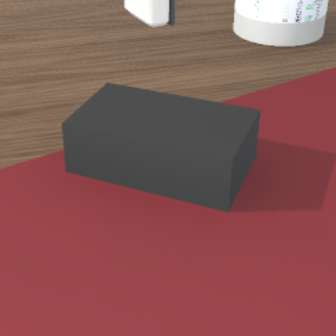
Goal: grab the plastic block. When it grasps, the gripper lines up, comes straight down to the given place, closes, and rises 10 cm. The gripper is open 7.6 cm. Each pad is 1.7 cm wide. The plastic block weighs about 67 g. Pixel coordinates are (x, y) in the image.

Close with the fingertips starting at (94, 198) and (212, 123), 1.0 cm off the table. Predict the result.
It's held firmly, and lifts cleanly.
